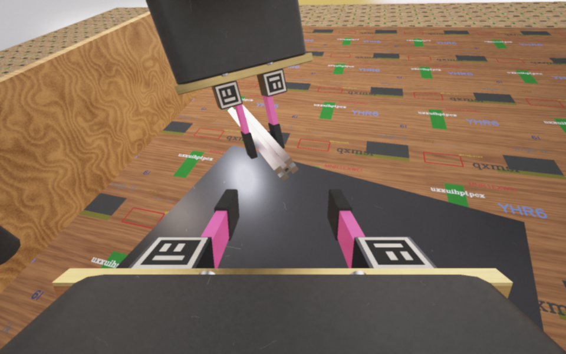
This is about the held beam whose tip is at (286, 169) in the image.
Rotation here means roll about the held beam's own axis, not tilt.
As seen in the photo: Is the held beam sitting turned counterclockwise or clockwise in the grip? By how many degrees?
23° counterclockwise
